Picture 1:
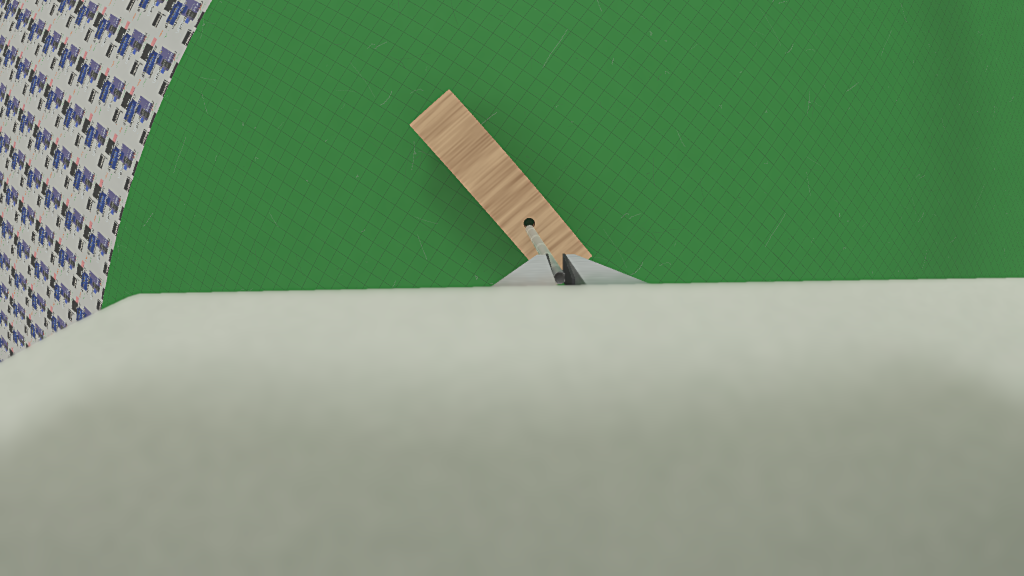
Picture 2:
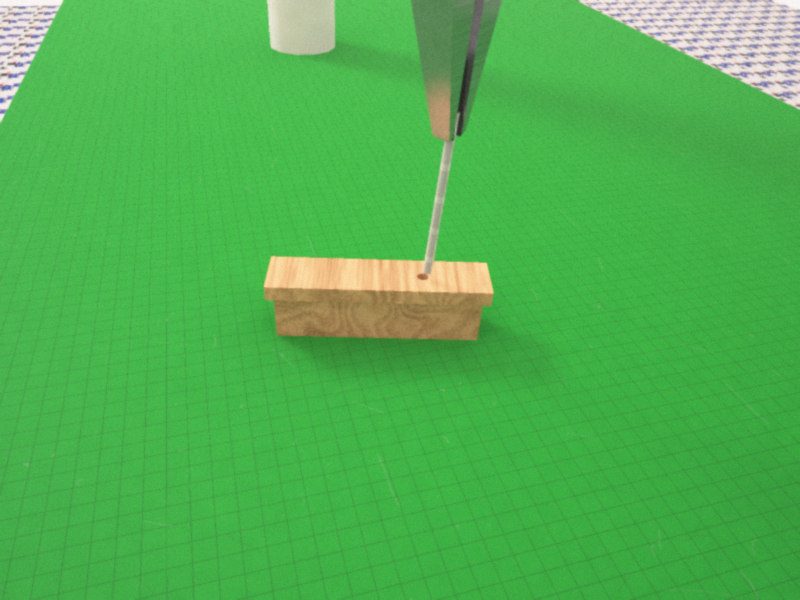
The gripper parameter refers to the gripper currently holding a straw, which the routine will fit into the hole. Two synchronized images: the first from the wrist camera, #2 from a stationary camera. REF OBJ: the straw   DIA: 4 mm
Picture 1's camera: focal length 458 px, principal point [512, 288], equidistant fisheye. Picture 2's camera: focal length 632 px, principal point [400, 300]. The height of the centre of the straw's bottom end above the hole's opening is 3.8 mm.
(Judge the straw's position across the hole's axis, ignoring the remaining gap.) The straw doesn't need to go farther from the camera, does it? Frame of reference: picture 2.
Yes, it does.

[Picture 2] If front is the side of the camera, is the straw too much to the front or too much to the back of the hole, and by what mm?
Too much to the front, 1.2 mm.

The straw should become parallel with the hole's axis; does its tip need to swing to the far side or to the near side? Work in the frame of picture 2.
Far side

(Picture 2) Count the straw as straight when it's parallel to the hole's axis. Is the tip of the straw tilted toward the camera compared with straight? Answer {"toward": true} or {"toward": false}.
{"toward": true}

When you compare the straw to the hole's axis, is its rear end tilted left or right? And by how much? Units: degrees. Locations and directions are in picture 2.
4 degrees right

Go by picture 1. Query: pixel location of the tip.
[529, 229]

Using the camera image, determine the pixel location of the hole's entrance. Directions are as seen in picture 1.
[529, 223]

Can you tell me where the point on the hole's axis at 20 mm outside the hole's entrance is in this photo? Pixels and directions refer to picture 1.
[531, 230]

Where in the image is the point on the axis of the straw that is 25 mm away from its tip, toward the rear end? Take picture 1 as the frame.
[537, 241]

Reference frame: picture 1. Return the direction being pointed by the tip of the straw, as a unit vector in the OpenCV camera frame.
[-0.08, -0.32, 0.94]

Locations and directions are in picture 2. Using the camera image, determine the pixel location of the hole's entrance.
[422, 276]

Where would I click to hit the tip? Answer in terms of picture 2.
[427, 272]

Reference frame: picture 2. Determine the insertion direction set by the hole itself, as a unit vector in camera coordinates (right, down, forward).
[-0.05, 0.79, 0.61]

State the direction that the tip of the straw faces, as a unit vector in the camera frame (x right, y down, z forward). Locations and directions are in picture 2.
[-0.12, 0.81, 0.57]

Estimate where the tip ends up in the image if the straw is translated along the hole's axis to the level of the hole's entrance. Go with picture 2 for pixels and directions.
[426, 278]

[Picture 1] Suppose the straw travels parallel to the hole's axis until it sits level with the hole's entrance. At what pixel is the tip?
[529, 228]

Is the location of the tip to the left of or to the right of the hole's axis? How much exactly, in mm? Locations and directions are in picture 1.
0.0 mm

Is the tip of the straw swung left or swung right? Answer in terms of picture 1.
It's swung left.
